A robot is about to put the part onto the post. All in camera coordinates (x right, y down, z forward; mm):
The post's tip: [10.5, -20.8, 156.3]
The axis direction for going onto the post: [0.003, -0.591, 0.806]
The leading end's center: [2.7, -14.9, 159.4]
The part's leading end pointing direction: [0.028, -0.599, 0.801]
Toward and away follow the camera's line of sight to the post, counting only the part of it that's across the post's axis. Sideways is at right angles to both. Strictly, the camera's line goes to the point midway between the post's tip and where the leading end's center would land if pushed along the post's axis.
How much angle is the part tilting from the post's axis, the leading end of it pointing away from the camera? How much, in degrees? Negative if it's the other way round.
0
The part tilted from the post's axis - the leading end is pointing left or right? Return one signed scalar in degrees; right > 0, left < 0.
1
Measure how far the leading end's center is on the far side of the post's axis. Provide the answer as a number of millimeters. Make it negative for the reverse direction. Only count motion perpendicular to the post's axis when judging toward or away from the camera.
5.9
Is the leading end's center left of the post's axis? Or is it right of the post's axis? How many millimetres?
8.3 mm left
